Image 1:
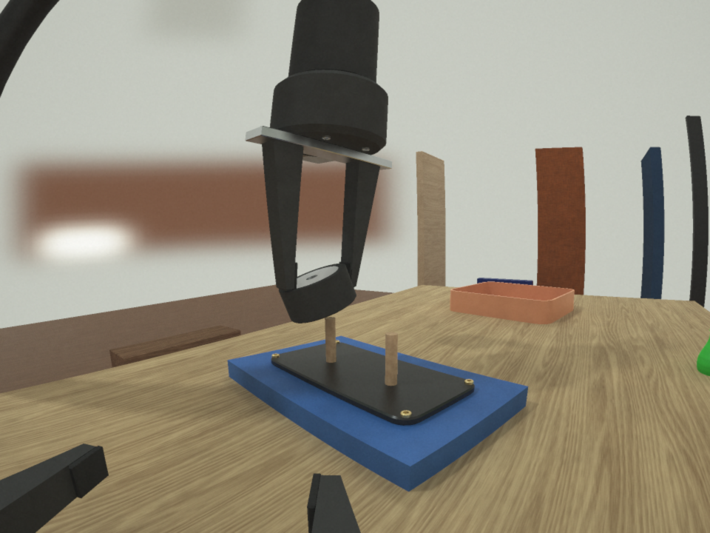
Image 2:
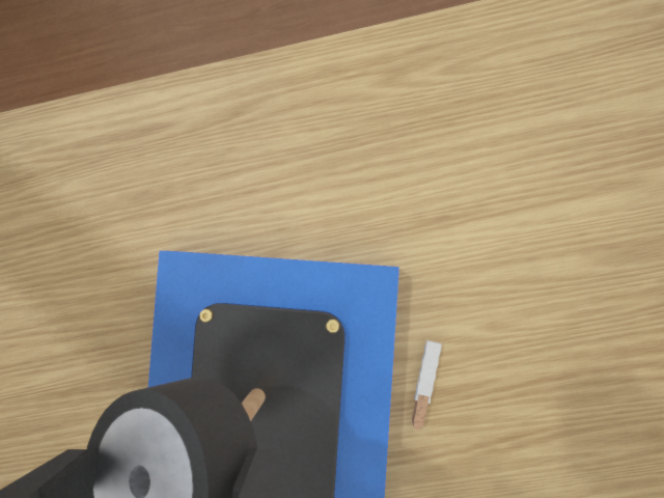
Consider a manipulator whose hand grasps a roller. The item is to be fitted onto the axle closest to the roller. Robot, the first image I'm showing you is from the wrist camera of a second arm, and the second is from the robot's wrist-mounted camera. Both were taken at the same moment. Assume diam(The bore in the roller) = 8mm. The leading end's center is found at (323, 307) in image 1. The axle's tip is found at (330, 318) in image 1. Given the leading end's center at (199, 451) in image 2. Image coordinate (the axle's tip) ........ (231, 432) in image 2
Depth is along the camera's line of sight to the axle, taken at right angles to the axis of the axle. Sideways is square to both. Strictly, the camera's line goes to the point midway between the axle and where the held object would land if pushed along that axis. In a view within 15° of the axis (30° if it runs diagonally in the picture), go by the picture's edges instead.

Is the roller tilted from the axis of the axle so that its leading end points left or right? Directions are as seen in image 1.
Right

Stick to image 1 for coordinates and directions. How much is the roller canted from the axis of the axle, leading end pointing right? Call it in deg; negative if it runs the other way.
19

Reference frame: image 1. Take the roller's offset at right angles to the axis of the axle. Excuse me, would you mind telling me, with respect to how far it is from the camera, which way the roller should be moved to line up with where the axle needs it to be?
Farther from the camera

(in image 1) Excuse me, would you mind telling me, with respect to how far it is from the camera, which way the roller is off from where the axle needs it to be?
Too near the camera

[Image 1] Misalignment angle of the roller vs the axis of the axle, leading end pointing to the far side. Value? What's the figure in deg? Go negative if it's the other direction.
6

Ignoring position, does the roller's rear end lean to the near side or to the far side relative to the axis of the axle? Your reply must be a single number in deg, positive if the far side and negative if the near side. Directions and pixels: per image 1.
-6

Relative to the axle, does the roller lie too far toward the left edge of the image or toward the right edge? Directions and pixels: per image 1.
It lies too far toward the left edge.

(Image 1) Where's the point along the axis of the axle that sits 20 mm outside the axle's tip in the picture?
(329, 288)

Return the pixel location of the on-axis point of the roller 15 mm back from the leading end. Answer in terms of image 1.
(315, 286)

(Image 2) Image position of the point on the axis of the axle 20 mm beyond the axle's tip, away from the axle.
(206, 466)

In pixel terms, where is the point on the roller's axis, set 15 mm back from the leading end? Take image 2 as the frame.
(160, 471)

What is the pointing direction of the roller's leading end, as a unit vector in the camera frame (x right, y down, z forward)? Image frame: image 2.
[0.38, 0.17, 0.91]

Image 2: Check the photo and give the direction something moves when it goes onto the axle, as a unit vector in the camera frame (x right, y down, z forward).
[0.07, 0.03, 1.00]

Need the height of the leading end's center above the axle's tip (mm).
9

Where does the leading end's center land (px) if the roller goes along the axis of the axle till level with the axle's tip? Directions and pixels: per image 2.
(210, 437)

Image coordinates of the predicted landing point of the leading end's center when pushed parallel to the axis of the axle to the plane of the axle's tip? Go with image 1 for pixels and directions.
(324, 320)

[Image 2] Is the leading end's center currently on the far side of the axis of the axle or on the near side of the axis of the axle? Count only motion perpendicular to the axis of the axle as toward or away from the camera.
Far side
